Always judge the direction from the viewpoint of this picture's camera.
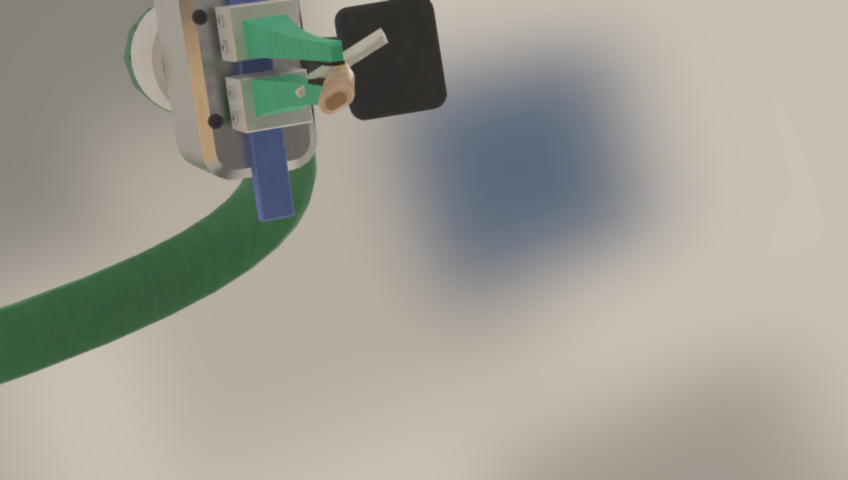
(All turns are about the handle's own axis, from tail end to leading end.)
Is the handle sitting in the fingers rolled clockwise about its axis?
no
